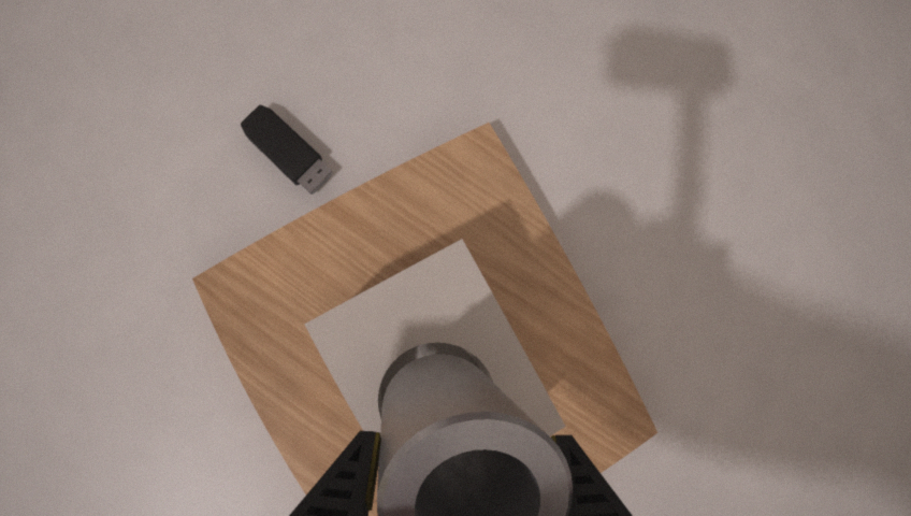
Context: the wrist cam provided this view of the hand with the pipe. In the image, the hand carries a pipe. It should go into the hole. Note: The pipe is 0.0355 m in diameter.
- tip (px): [439, 410]
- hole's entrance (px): [437, 401]
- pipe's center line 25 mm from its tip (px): [449, 434]
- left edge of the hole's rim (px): [377, 401]
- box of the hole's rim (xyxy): [378, 342, 495, 457]
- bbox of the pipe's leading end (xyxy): [382, 354, 496, 462]
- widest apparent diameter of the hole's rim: 118 px
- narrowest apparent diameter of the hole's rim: 115 px
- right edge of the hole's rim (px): [496, 400]
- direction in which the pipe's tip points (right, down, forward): [-0.13, 0.05, 0.99]
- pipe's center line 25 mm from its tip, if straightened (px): [446, 427]
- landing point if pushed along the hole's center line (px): [438, 405]
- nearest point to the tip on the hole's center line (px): [439, 405]
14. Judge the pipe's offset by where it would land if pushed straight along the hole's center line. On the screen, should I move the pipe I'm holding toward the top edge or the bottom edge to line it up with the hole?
top
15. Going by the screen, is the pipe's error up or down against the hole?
The error is down on the screen.
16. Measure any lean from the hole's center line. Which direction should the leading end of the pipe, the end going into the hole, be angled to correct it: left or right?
right
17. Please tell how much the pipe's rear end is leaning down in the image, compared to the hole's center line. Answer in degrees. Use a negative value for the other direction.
5
